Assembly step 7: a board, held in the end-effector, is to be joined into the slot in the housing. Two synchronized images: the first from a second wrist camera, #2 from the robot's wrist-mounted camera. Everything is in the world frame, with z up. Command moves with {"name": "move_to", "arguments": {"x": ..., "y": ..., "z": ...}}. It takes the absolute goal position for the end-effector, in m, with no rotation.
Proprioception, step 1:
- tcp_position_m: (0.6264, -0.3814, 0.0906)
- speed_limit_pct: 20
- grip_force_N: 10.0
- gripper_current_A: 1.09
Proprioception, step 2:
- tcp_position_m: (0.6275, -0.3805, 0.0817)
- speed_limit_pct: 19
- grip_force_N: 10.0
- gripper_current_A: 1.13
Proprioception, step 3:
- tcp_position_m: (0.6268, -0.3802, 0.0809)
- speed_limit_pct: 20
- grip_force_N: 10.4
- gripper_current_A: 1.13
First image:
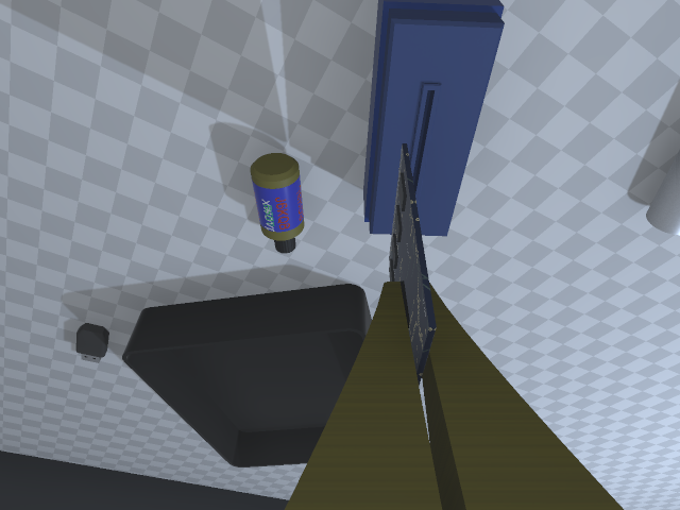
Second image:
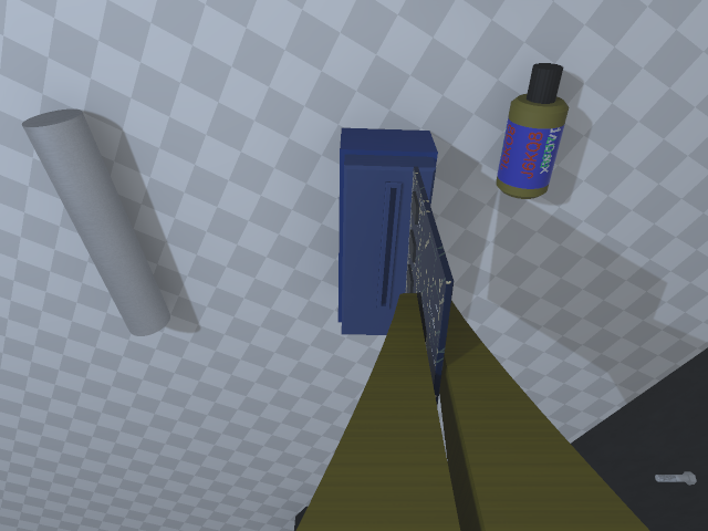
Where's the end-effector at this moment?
(0.6268, -0.3802, 0.0809)

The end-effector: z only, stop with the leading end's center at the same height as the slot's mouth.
{"name": "move_to", "arguments": {"x": 0.6268, "y": -0.3802, "z": 0.0716}}

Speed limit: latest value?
20%
